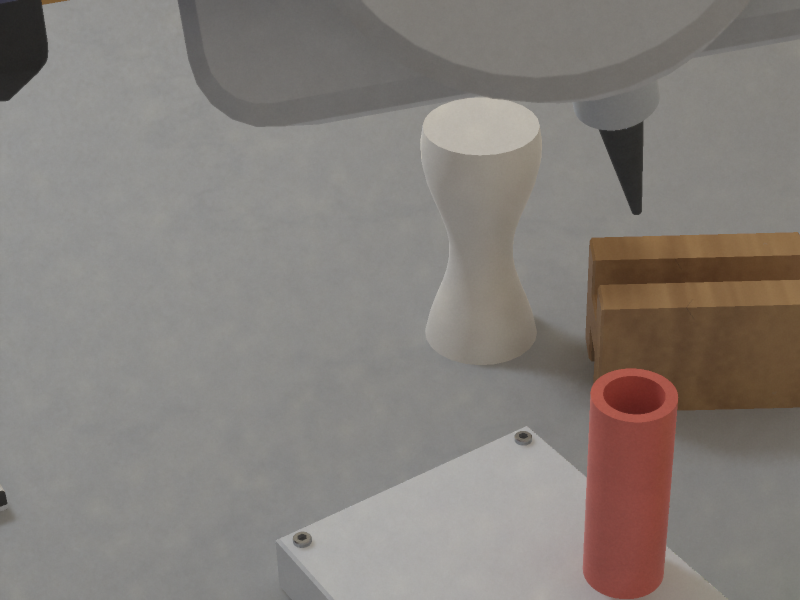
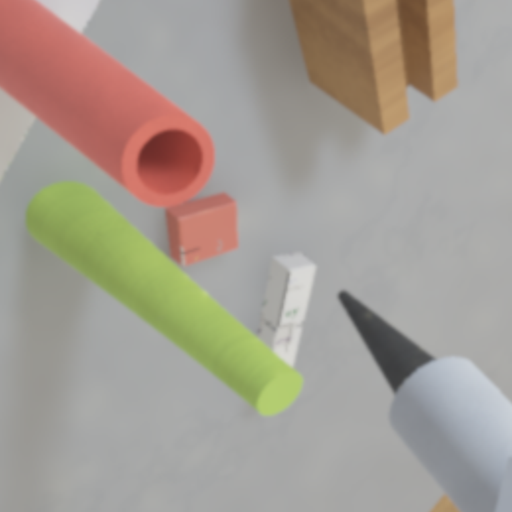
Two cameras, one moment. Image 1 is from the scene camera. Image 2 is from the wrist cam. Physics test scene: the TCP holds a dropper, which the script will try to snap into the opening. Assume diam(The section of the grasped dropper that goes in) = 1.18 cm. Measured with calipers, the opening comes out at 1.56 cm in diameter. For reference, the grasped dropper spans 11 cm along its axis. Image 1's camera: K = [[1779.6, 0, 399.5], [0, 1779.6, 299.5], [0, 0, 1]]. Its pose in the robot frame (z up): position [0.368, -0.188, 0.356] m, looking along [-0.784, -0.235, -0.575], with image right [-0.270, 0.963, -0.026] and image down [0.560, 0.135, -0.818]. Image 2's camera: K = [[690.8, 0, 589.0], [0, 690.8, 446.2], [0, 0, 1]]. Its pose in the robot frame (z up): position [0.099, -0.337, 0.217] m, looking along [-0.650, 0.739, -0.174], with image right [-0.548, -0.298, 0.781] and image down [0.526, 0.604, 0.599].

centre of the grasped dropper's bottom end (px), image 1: (636, 211)
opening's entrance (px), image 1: (634, 394)
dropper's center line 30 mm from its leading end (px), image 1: (619, 118)
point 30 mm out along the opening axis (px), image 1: (640, 296)
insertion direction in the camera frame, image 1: [0.03, 0.82, 0.58]
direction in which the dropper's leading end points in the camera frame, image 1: [0.22, 0.65, 0.73]
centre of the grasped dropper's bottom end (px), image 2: (342, 295)
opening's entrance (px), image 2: (170, 162)
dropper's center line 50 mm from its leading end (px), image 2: (480, 449)
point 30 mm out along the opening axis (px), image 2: (264, 235)
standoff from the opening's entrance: 55 mm
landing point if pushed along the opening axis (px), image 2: (164, 156)
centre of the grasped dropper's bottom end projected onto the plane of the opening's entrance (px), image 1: (625, 396)
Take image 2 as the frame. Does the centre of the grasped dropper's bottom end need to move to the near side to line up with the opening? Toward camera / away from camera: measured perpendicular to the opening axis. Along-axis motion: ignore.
no
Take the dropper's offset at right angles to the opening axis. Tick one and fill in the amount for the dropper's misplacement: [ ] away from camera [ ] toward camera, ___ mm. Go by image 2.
Toward camera, 2 mm
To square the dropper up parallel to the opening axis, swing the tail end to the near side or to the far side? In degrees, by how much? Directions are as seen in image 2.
far side, 16 degrees
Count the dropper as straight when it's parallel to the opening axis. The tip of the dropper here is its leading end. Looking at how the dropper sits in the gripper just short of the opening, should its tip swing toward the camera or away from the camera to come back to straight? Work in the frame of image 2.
Its tip should swing 16° toward the camera.
